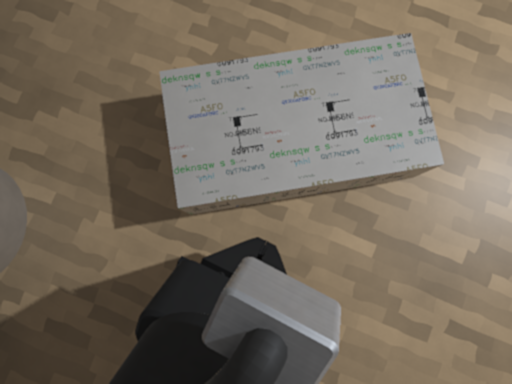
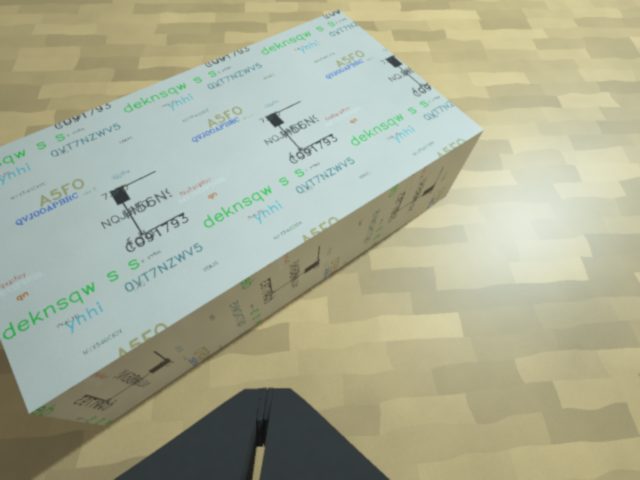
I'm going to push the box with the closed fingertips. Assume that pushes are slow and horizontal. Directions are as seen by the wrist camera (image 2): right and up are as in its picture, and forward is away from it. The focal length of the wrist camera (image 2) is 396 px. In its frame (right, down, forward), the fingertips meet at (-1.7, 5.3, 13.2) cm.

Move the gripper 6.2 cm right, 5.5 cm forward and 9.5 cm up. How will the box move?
It slides, and turns counterclockwise by about 10° (seen from above).

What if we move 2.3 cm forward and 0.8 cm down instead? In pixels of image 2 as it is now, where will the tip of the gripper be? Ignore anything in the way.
(275, 395)

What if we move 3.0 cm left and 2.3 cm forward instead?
(199, 376)

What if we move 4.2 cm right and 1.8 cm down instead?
(392, 454)

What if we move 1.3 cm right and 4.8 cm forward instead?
(310, 357)
